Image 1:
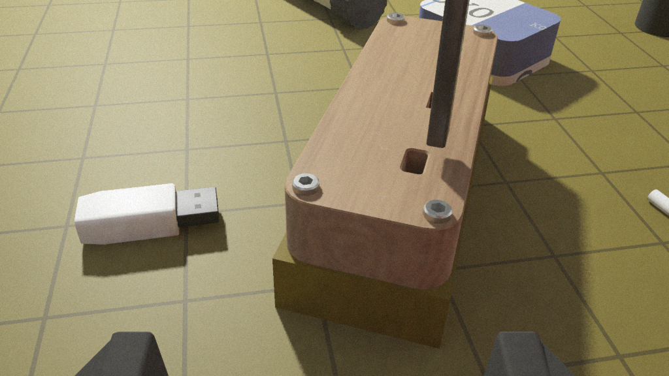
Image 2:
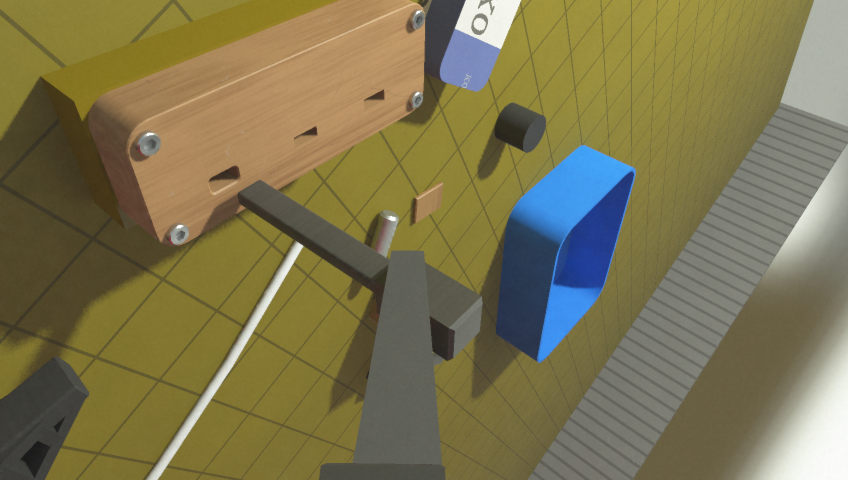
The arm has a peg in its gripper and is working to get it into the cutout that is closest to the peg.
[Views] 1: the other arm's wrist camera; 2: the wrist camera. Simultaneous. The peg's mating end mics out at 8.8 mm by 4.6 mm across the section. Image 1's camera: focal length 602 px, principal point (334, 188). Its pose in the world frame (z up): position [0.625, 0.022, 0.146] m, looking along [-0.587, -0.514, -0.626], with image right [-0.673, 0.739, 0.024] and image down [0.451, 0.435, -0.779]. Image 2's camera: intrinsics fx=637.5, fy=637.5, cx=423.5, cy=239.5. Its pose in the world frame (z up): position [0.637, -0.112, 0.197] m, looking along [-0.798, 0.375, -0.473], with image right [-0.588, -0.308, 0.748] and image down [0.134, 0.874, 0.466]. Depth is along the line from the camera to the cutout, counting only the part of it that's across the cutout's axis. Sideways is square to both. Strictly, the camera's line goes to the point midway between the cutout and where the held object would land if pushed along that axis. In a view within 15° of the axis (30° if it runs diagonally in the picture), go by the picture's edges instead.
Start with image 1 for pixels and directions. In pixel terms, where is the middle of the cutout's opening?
(415, 160)

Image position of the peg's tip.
(437, 138)

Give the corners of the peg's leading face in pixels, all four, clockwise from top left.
(430, 127), (449, 130), (444, 149), (425, 146)

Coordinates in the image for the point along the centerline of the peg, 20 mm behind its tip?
(448, 62)

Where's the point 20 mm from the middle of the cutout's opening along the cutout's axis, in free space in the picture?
(424, 88)

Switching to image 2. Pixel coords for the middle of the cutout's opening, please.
(224, 180)

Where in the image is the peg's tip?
(250, 191)

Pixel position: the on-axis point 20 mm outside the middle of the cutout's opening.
(268, 211)

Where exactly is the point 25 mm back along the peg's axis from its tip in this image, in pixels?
(308, 229)

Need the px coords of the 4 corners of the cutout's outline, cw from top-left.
(208, 180), (236, 165), (239, 180), (212, 194)

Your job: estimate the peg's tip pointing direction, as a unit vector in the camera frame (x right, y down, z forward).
[-0.76, -0.44, 0.47]

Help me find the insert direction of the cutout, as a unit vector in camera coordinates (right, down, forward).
[-0.75, -0.47, 0.47]

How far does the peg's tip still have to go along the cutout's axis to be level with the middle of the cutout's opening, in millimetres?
5 mm

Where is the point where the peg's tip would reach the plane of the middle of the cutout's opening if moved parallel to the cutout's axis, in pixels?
(240, 184)

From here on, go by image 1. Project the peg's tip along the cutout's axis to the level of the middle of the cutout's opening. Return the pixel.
(435, 153)

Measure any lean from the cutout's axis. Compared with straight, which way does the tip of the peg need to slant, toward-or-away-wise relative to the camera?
Away from the camera

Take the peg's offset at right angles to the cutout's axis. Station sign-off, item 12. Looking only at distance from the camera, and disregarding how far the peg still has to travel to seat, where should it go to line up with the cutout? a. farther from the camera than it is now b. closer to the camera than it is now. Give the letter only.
b

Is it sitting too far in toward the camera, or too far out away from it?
Too far out away from it
